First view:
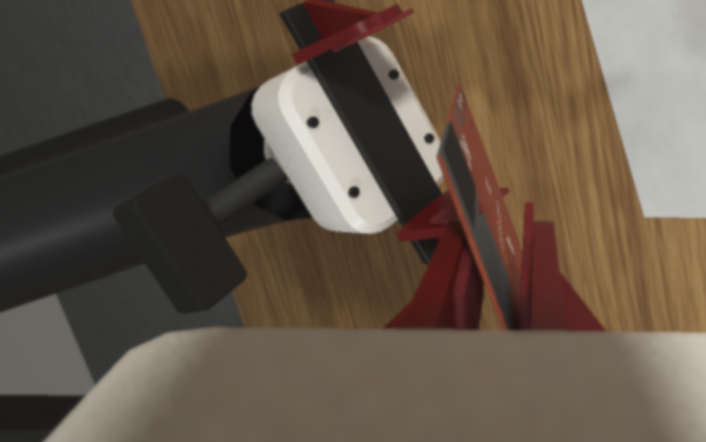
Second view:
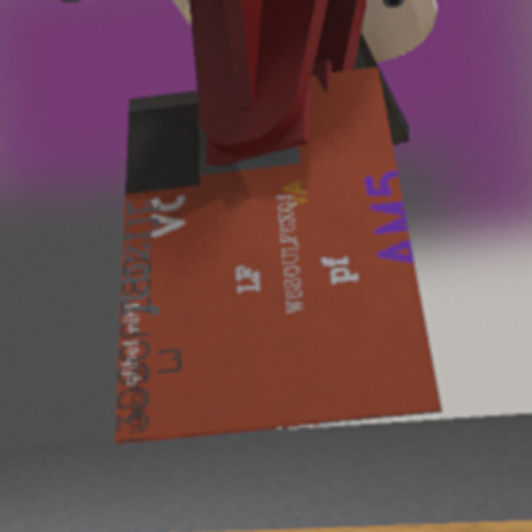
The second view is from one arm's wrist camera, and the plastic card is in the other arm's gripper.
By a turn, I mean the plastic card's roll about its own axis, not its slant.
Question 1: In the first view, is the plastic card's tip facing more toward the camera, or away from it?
away
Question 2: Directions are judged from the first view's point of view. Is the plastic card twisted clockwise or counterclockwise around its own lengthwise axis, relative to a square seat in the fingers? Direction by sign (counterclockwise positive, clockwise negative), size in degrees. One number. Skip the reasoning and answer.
20
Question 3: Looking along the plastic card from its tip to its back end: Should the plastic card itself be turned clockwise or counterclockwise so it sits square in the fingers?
counterclockwise
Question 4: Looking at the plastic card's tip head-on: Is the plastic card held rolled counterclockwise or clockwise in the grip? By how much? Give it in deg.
clockwise, 20 degrees
